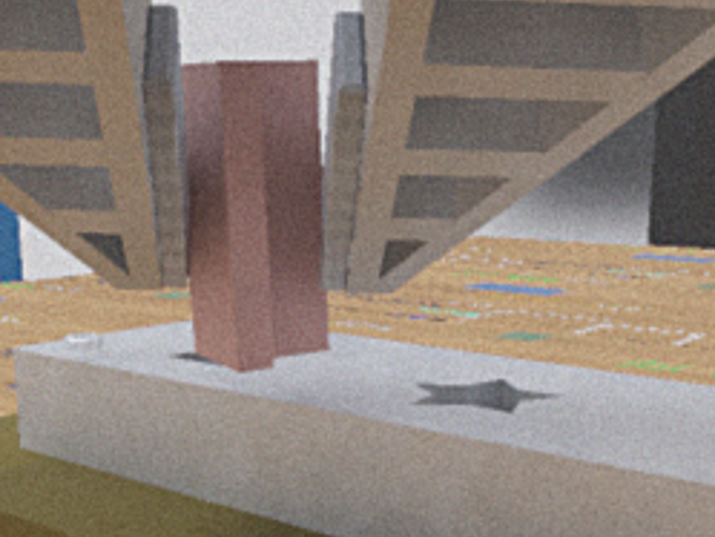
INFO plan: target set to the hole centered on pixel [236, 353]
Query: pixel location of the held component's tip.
[269, 354]

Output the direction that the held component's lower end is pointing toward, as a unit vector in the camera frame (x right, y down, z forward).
[0.03, 0.95, 0.31]

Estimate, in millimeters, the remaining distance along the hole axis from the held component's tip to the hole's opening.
3 mm

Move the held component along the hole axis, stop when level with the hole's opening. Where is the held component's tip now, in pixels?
[270, 391]

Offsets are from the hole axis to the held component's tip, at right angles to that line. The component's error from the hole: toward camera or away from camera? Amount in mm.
Toward camera, 19 mm.

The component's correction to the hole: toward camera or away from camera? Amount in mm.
Away from camera, 19 mm.

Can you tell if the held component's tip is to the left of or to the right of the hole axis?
right

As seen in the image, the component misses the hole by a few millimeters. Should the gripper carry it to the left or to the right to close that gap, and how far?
To the left, 3 mm

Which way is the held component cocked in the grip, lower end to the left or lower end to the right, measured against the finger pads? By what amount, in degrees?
4° right

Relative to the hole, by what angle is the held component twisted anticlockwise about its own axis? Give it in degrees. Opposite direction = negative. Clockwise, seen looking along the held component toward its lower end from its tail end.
-22

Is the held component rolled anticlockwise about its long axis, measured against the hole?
no
